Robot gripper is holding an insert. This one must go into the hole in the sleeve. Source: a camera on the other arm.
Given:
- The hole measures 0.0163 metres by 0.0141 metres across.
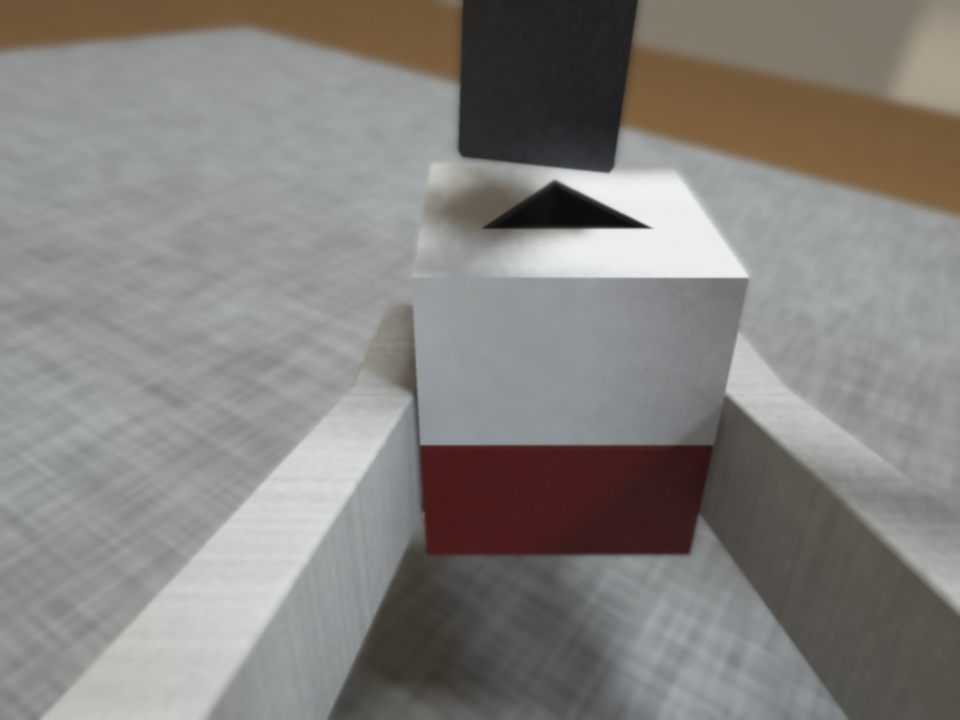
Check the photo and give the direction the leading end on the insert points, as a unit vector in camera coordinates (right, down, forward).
[-0.04, 0.84, 0.54]

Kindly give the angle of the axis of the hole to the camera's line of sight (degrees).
69°

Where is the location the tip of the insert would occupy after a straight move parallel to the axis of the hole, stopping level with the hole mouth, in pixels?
(537, 214)

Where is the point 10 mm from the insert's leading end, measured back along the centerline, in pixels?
(549, 48)

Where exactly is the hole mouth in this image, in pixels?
(563, 210)

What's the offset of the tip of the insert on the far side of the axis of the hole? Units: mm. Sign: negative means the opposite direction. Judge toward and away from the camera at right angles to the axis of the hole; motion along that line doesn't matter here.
-1.4

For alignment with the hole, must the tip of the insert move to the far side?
yes

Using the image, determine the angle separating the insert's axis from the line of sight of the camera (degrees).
73°

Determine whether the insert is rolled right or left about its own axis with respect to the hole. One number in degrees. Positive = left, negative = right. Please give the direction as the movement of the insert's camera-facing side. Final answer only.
+11

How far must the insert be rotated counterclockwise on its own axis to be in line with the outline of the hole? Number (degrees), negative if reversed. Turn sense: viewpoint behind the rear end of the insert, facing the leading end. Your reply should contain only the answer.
+11

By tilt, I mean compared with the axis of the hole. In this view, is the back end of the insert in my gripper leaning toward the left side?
No

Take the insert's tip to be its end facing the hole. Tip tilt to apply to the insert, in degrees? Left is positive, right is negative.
-3°

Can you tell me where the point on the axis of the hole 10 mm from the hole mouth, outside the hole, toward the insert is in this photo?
(569, 116)

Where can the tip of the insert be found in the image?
(539, 152)

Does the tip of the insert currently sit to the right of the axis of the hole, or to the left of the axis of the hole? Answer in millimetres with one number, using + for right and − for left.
-2.8

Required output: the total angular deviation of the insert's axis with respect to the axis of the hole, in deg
3°
